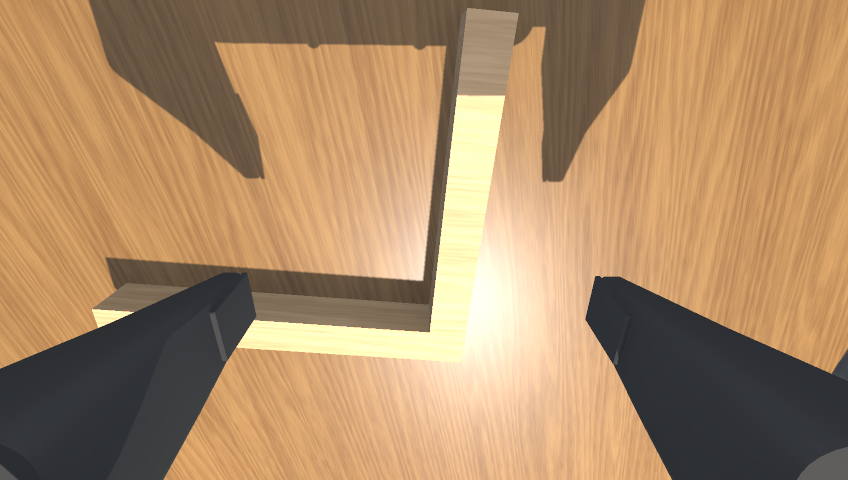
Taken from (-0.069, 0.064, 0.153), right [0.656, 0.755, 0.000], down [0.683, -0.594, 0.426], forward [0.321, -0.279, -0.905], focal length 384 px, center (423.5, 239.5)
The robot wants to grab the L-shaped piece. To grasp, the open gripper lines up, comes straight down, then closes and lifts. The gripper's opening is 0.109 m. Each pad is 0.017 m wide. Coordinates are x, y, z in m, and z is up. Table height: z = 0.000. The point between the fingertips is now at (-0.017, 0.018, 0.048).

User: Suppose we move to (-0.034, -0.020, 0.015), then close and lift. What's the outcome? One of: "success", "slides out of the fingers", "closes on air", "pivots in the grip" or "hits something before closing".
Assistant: hits something before closing

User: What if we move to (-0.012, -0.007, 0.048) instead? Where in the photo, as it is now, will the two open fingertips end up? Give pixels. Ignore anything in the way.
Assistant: (219, 344) and (534, 347)

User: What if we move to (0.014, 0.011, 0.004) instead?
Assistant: (335, 294) and (573, 296)

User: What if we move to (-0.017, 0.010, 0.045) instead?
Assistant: (239, 304) and (564, 307)

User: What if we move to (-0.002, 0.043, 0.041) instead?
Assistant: (345, 270) and (670, 273)

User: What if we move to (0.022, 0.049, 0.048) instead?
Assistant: (404, 317) and (730, 320)

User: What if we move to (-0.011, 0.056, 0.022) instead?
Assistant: (360, 207) and (662, 210)
